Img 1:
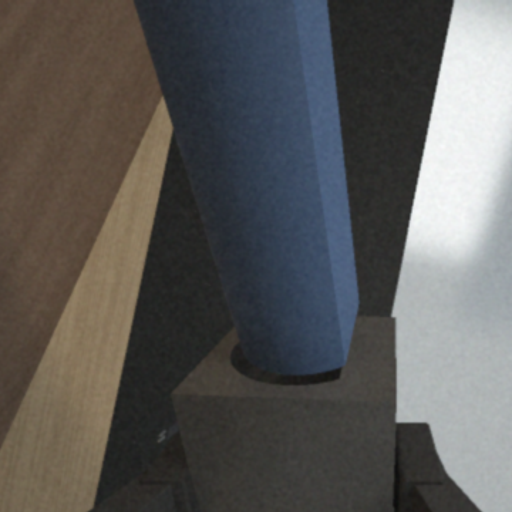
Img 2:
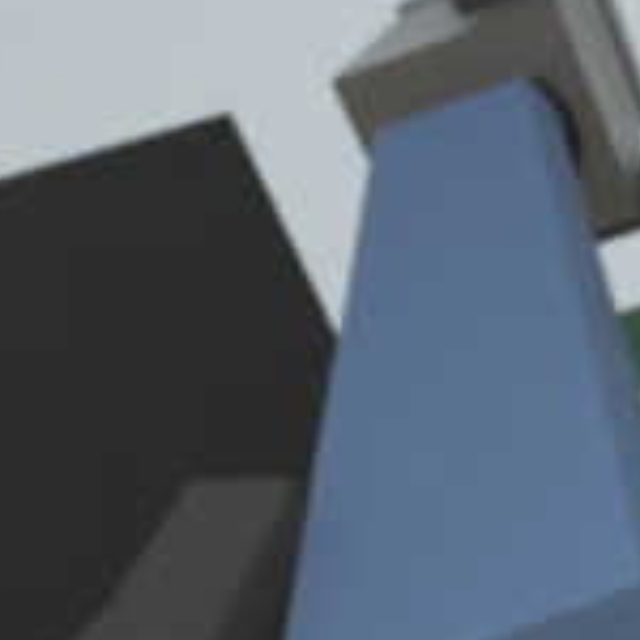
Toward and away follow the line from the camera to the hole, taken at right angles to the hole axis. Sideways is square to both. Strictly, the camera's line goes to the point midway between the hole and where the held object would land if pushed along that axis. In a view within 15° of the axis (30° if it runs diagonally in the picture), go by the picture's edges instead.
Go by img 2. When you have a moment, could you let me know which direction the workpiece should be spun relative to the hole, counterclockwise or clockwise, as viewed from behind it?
Counterclockwise
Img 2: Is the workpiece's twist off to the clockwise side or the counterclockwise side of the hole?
clockwise
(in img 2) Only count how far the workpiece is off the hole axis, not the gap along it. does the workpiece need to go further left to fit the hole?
no
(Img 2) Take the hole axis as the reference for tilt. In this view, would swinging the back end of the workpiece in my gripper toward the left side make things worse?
No
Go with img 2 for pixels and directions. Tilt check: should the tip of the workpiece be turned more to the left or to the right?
right
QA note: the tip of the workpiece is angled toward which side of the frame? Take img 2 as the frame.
Left
